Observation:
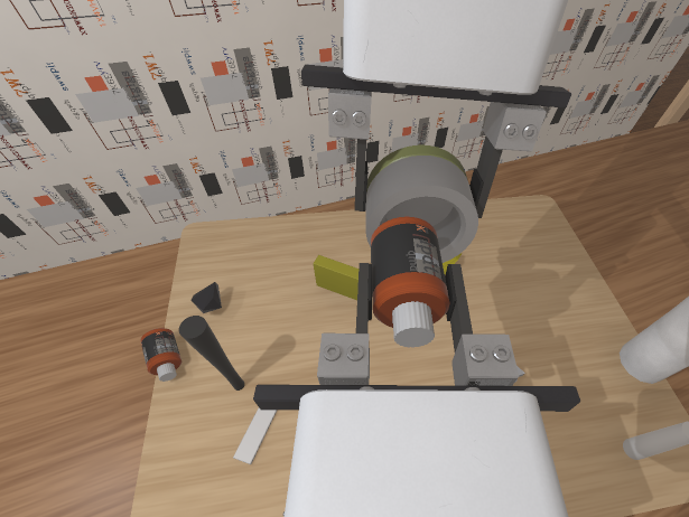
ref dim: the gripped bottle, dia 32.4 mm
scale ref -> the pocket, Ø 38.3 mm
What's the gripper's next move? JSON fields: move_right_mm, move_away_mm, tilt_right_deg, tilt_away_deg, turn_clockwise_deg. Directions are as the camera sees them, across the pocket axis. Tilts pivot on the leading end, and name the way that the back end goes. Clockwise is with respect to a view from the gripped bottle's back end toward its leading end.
{"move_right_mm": 9.2, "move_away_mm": -1.9, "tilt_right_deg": 0, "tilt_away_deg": 0, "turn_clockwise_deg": 0}
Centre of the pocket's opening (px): (421, 231)
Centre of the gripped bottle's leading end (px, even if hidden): (403, 239)
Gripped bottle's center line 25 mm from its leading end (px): (407, 279)
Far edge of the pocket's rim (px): (424, 257)
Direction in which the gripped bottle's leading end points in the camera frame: [-0.04, -0.80, 0.60]
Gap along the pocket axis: 0.14 cm
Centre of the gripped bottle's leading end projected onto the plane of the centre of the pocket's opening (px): (403, 236)
